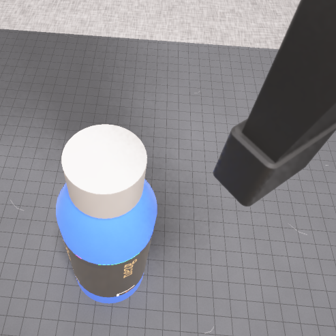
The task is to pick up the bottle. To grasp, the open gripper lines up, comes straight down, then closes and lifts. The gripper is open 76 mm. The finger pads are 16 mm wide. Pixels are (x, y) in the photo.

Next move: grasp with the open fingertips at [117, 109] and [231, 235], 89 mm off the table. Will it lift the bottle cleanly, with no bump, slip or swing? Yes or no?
No
